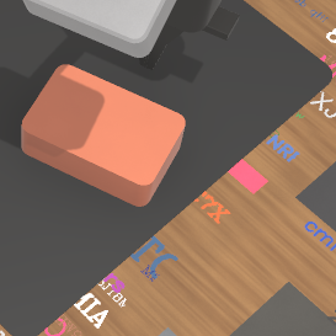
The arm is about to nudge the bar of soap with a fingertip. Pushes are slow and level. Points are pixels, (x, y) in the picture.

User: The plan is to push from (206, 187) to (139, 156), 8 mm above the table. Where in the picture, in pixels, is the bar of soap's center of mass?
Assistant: (102, 134)

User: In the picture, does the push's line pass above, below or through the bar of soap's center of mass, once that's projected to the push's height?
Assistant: Through it

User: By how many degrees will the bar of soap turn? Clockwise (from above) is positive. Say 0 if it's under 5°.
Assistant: 0
